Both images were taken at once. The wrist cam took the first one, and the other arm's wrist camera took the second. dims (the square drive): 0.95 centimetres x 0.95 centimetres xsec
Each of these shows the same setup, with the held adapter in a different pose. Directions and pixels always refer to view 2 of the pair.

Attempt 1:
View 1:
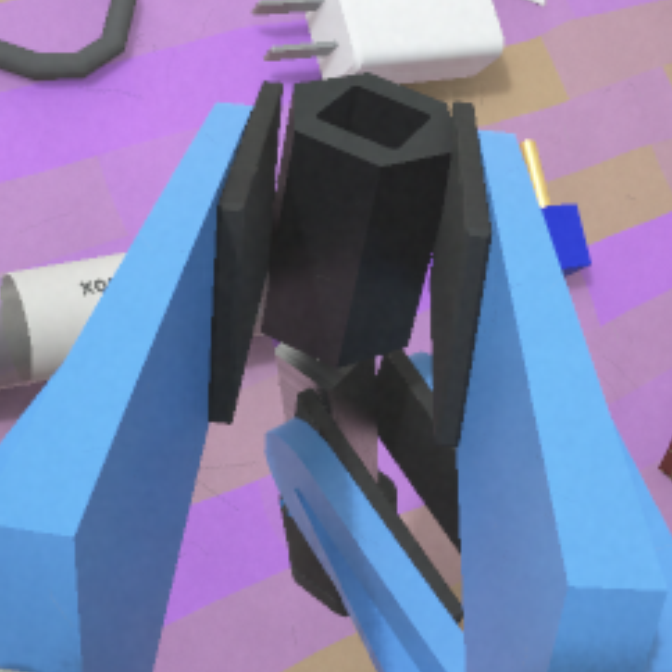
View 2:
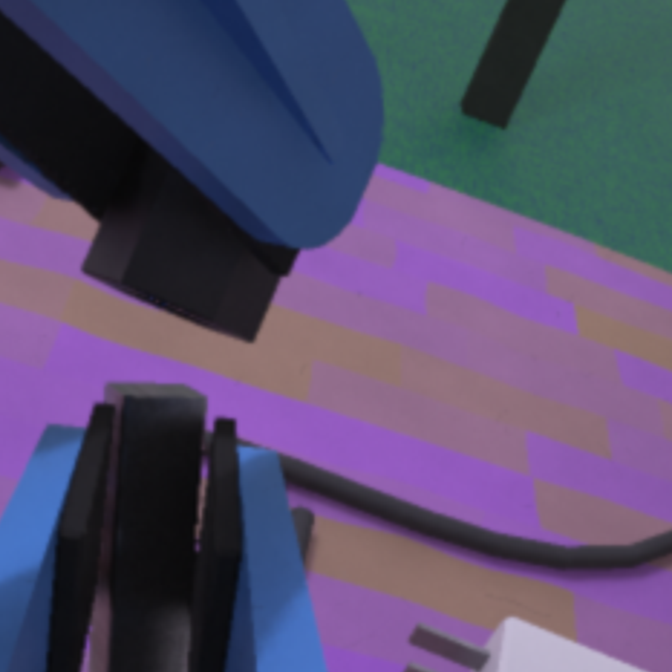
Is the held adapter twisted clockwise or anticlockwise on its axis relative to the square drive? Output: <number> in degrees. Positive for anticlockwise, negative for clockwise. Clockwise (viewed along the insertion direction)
+12
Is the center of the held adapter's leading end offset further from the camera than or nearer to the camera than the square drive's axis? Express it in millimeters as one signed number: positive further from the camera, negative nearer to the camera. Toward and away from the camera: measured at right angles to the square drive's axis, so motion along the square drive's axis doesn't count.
-1.7
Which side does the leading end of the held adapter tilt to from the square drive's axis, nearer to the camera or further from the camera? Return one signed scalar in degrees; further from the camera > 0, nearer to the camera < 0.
-8

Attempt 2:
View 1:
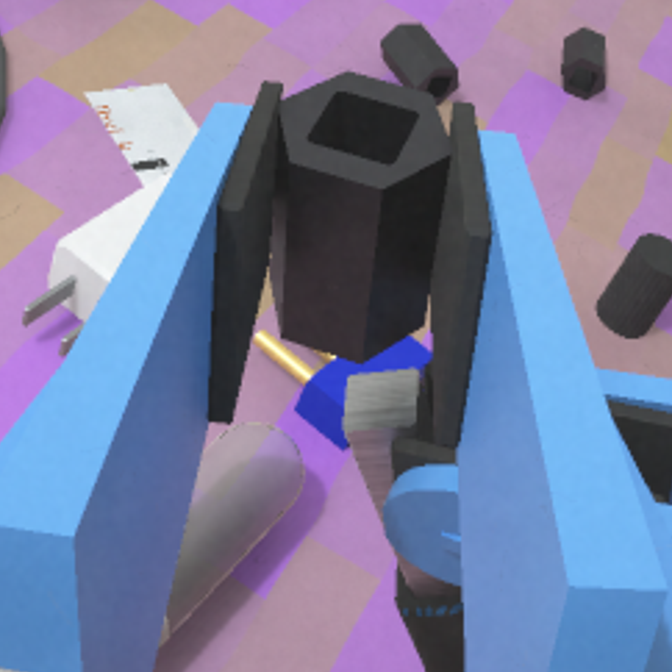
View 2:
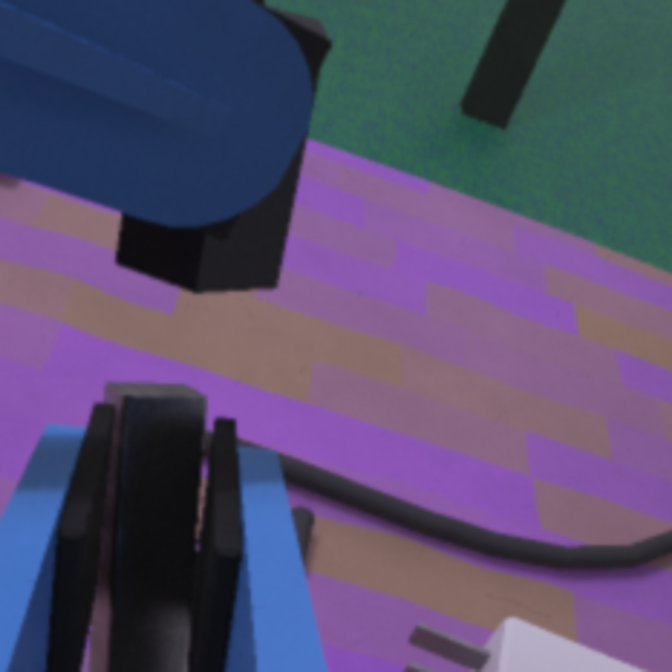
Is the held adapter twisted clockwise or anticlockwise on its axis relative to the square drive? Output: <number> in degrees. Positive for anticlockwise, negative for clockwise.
-15
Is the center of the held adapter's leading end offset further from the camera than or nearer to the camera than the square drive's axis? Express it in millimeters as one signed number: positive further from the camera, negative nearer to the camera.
+2.4
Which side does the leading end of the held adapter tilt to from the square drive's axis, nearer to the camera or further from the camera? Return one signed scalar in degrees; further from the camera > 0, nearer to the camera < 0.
+17

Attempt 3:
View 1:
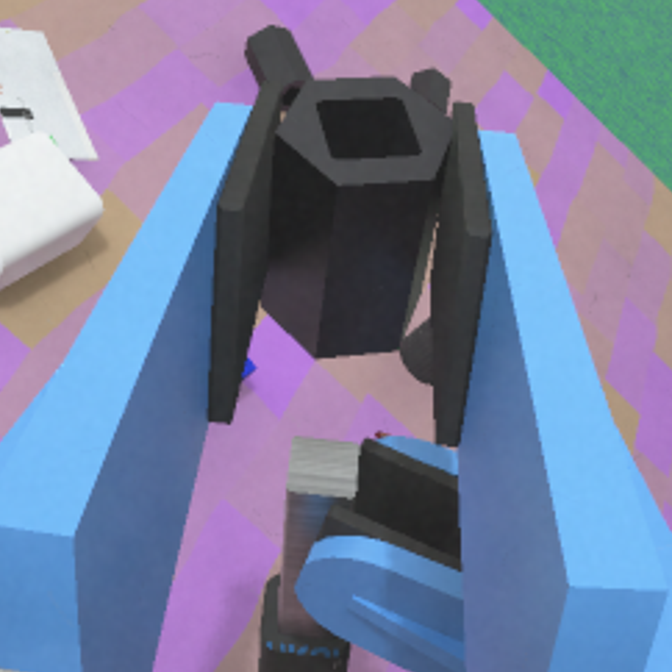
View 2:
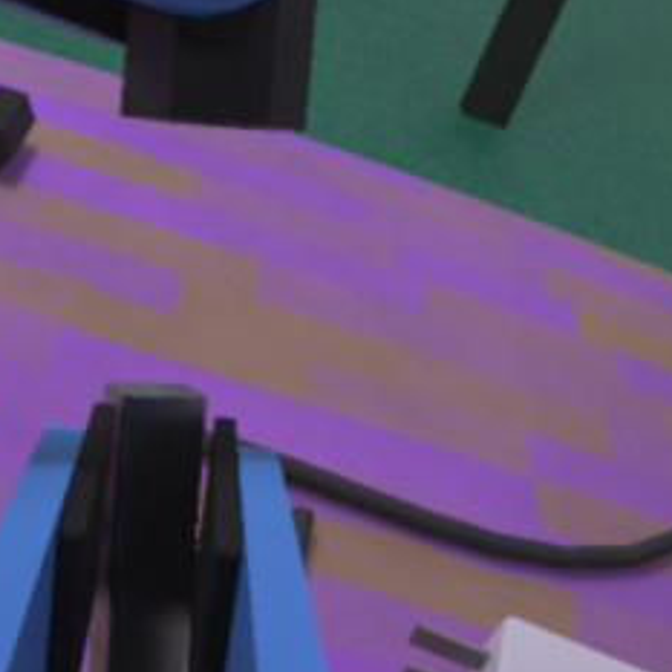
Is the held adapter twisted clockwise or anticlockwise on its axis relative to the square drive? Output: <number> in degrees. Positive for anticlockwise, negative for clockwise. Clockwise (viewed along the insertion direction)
+16
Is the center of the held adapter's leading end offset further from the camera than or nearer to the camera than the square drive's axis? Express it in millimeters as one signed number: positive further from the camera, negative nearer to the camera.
+1.1
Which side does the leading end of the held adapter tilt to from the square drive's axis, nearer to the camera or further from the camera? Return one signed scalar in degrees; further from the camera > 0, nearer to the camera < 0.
+1

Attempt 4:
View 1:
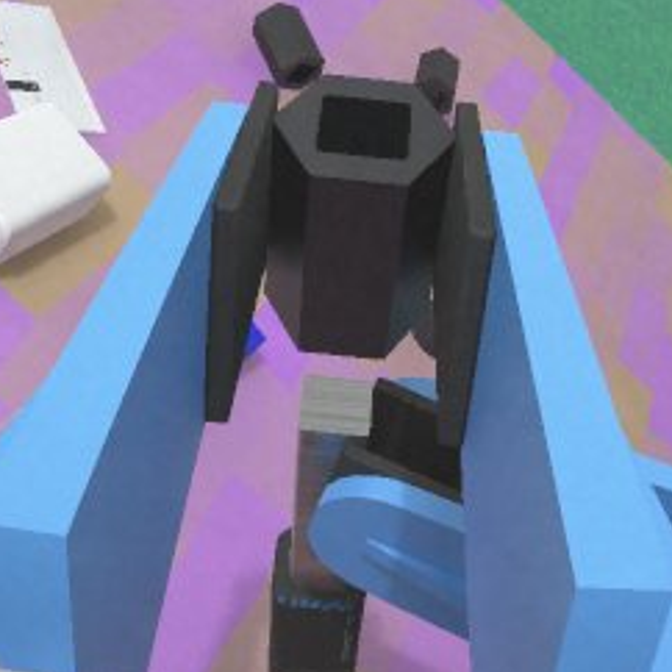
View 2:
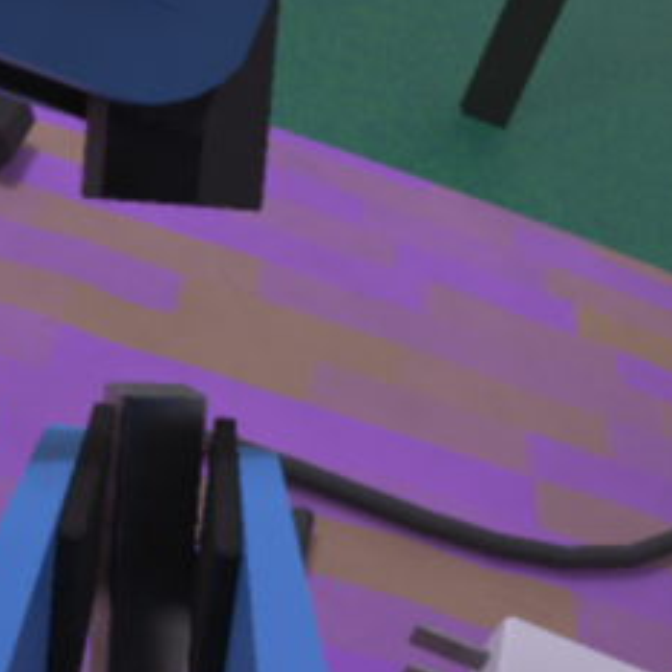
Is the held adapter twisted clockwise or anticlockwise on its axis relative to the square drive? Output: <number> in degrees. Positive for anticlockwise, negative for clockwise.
0
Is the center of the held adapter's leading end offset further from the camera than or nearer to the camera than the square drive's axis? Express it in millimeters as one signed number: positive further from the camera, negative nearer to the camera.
0.0
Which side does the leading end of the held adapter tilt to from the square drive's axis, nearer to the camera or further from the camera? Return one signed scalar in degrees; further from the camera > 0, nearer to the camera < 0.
0

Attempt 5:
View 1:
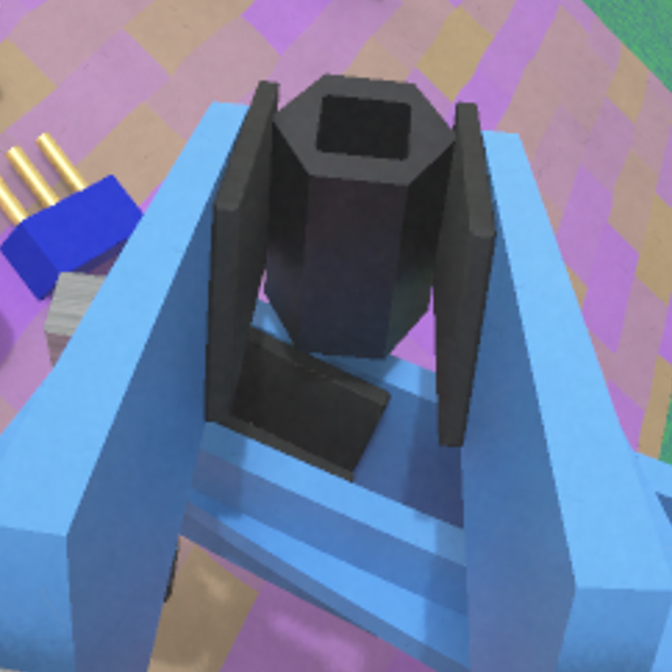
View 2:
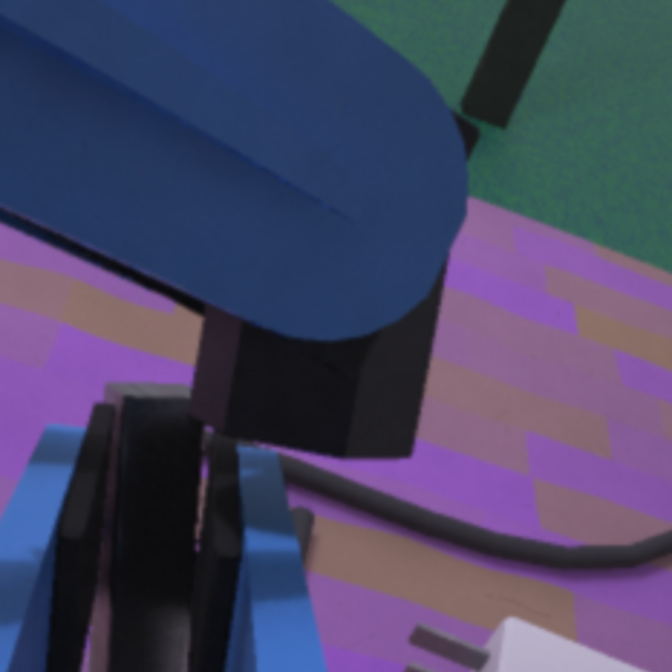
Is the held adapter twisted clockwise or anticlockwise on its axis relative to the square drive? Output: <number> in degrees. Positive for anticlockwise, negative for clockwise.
0
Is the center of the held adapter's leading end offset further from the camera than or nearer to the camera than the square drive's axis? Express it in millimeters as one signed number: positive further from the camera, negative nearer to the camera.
-28.2
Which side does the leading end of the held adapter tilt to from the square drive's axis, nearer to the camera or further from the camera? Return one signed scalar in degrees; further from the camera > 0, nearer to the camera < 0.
-3
